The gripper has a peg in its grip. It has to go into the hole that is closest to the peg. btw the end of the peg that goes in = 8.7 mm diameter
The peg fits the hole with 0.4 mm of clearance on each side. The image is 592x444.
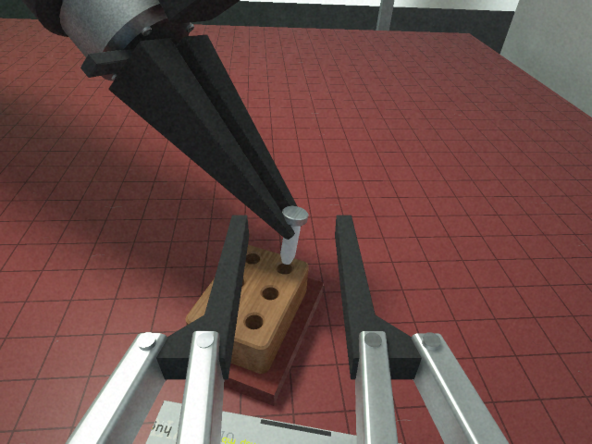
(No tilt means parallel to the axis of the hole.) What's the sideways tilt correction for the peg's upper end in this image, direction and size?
Left, 6°
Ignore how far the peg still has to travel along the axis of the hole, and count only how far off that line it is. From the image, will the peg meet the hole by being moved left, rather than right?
Yes
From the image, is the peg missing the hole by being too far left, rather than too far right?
No
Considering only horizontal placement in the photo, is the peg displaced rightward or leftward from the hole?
It's displaced rightward.
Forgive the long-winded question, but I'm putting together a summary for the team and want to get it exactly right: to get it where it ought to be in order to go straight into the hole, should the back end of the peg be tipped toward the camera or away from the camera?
Toward
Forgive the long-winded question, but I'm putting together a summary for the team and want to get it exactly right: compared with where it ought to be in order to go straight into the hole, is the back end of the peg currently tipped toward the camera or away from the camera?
Away
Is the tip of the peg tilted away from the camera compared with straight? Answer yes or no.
no
